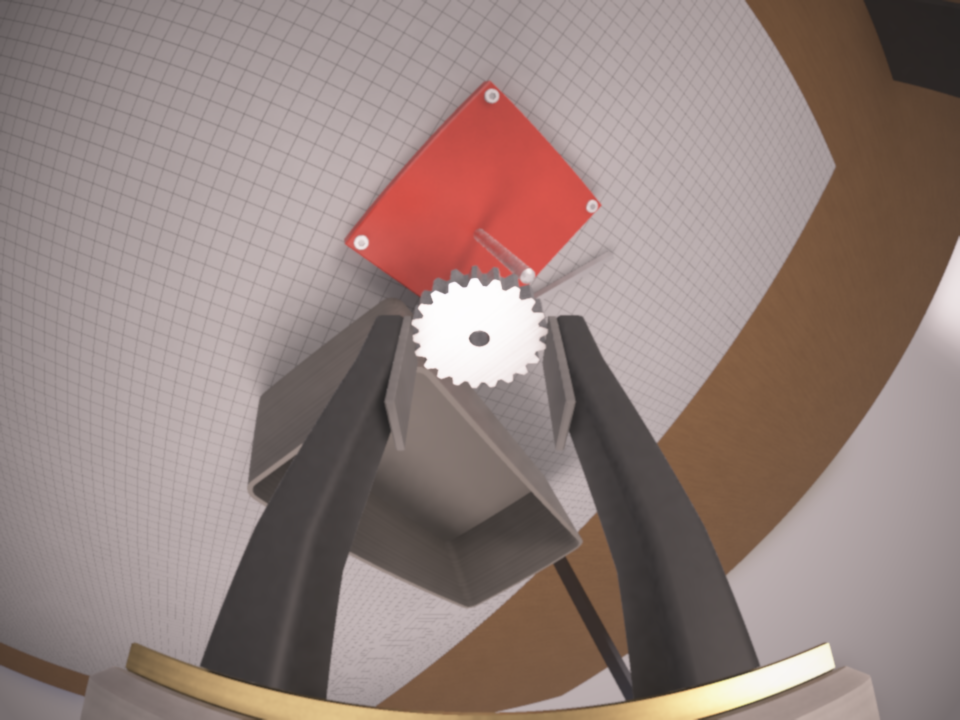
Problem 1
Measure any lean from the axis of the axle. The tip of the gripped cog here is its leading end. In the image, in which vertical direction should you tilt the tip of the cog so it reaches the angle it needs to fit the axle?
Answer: Down

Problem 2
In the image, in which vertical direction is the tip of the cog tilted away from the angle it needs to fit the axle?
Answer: Up

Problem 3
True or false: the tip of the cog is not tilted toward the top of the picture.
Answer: False

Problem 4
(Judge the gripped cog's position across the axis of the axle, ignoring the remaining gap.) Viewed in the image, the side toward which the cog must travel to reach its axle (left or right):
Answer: Right

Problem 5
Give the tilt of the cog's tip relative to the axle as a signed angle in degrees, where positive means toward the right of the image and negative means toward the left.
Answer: +18°

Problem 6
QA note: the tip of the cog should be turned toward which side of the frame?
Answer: Left

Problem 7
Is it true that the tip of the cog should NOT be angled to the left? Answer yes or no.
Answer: no
